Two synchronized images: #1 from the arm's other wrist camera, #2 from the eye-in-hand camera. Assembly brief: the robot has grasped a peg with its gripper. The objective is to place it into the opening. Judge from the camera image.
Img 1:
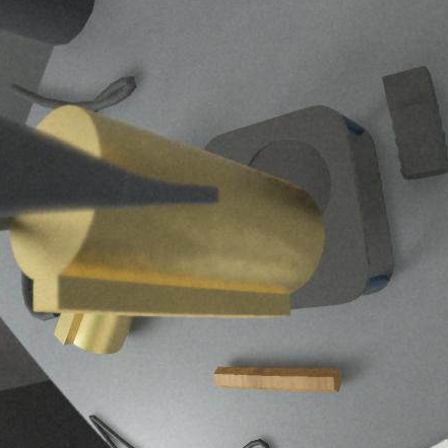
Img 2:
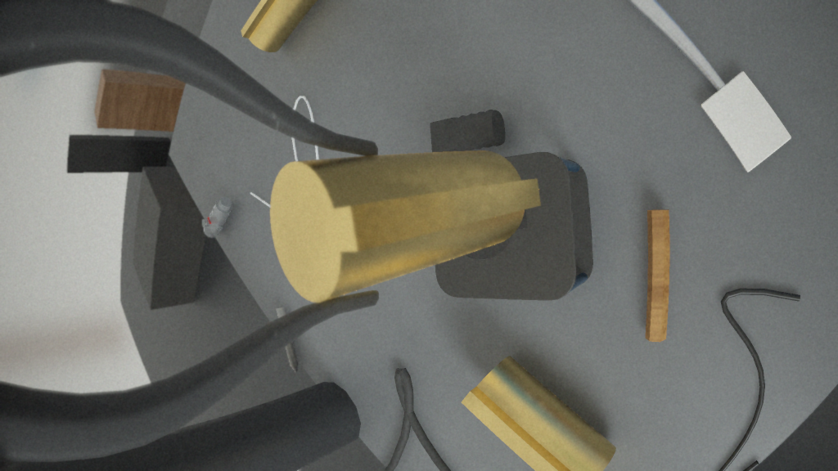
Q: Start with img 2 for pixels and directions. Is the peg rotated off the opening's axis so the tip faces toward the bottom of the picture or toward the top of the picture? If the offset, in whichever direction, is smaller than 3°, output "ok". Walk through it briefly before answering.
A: Tip at [484, 197]
50 mm back along its center line: [392, 215]
If it were straight, that would be at [406, 196]
The difference has a component of 17.4 px toward the bottom of the picture
At about 3.19 px/mm, that's 17.4 / 3.19 = 5.5 mm
Its back end leans asin(5.5 / 50) = 6° that way, so its tip points toward the top of the picture
Final answer: Up
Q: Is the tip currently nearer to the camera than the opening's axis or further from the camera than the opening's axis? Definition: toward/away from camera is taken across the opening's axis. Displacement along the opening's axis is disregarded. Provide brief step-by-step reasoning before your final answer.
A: Img 2: tip at [484, 197], opening at [478, 220]
Img 1: tip at [273, 239], opening at [284, 187]
Let g be the gap along the axis, d the offset away from img 2's camera, and s the offset downward in img 2
s ≈ -10.0 mm
In img 2 it looks -3.0 mm out along the axis: 0.49 g + 0.87 d + 0.04 s = -3.0
In img 1 it looks 17.3 mm across the axis (down is positive): -0.95 d + 0.31 s = 17.3
Solving: g = 32.8 mm, d = -21.5 mm
Final answer: Nearer
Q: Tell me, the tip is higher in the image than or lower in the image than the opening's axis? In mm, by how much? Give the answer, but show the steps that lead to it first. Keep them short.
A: Tip at [484, 197], opening at [478, 220]
Gap along the axis ≈ 33.0 mm
Pushed straight in, it lands at [516, 198]
Its miss has a component of 20.5 px toward the top of the picture
Scale that way ≈ 2.04 px/mm
Offset = 20.5 / 2.04 = 10.0 mm
Final answer: Higher, 10.0 mm
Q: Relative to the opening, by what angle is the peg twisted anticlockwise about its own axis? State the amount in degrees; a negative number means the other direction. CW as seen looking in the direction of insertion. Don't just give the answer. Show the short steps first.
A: Across its tip, its midline runs from [477, 151] to [490, 244]
Matched to the opening, that would run from [477, 151] to [490, 244]
So it's rolled about 0°
Final answer: 0
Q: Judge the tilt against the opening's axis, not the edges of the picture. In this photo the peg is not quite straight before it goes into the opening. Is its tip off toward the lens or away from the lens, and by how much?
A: Toward the lens, 8°
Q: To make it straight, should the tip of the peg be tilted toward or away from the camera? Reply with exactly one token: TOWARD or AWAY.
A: AWAY
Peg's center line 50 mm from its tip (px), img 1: [161, 215]
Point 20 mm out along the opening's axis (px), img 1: [260, 183]
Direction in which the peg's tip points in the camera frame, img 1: [0.69, 0.15, 0.71]
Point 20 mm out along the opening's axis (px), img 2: [457, 222]
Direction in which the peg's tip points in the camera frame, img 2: [0.70, -0.18, 0.69]
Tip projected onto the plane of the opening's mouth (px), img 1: [313, 238]
